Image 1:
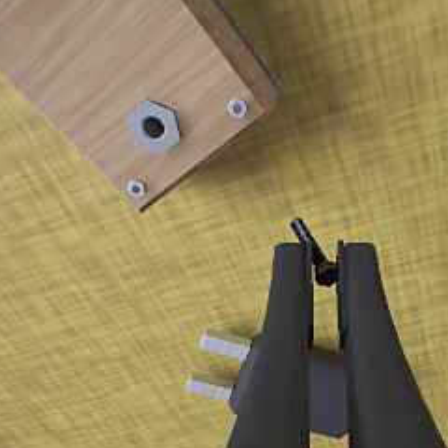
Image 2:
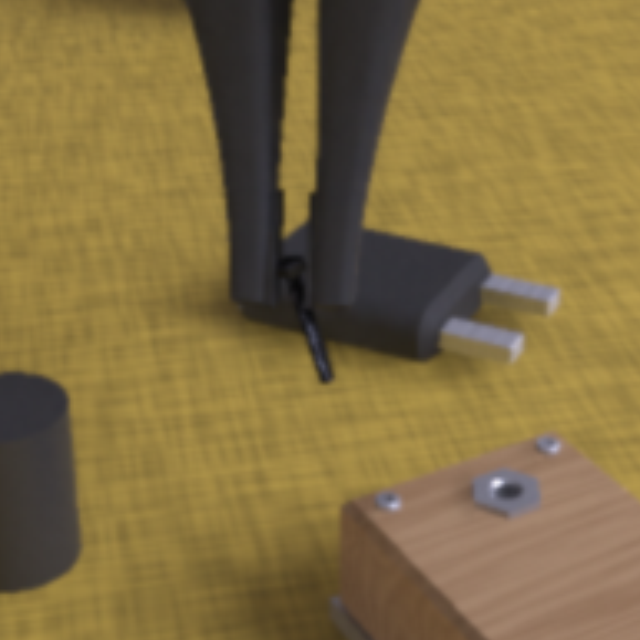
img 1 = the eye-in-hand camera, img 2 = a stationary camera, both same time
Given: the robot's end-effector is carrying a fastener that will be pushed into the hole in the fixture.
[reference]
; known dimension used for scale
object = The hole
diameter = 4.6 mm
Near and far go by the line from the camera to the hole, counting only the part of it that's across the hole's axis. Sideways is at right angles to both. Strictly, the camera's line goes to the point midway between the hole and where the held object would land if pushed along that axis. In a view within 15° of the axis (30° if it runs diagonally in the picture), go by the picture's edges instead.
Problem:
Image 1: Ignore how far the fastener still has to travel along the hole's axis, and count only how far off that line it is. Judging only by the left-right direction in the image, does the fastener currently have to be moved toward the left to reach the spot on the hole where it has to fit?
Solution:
Yes

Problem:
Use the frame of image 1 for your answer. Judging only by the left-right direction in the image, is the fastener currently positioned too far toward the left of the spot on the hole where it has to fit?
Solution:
No

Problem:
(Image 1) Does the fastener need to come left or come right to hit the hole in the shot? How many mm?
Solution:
Left, 36.0 mm

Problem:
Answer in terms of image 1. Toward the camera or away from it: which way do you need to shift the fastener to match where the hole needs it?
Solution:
Toward

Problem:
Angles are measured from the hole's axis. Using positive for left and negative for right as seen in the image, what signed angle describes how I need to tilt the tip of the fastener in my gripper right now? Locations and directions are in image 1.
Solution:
-15°
